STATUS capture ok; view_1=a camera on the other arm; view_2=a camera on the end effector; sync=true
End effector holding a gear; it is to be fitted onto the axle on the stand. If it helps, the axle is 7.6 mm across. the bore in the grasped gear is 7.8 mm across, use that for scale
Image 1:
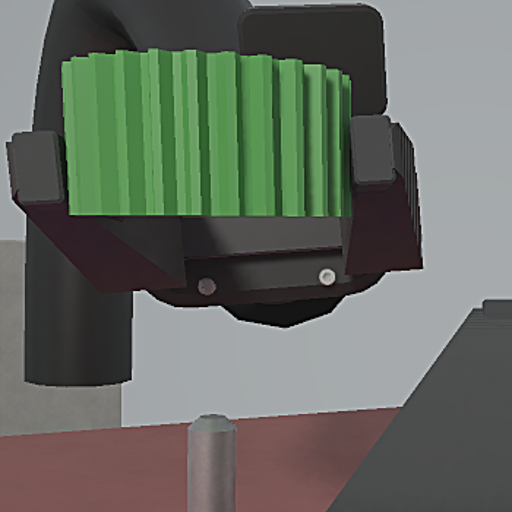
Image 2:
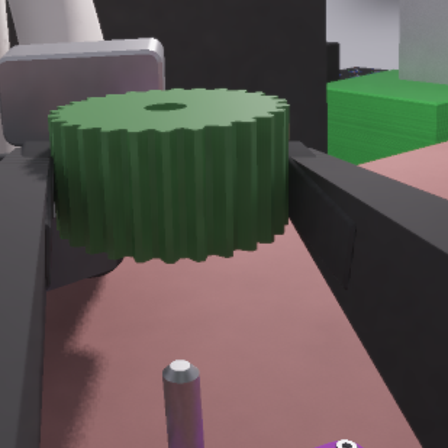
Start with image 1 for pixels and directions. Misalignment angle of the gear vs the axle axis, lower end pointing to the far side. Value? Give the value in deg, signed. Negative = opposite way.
0.7
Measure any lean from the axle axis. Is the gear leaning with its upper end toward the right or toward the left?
Its upper end is leaning toward the left.
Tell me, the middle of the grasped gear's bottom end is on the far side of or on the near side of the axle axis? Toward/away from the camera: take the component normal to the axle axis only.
far side
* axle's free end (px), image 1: (212, 416)
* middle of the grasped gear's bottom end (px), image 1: (216, 216)
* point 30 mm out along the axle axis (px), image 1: (214, 229)
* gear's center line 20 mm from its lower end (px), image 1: (212, 87)
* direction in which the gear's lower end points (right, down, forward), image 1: [-0.01, 0.99, 0.12]
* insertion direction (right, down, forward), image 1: [-0.04, 0.99, 0.10]
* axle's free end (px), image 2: (180, 365)
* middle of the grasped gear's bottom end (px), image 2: (169, 220)
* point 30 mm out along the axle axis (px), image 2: (169, 227)
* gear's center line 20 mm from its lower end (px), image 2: (165, 116)
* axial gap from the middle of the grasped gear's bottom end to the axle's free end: 32.1 mm
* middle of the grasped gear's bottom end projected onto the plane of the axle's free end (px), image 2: (181, 369)
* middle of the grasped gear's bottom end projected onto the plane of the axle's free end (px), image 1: (213, 414)
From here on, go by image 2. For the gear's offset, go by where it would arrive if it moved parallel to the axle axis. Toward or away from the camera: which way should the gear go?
Away from the camera
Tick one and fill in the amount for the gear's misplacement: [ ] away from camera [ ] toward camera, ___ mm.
Toward camera, 1.5 mm
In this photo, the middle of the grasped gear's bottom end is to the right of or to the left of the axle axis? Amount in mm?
right, 0.1 mm
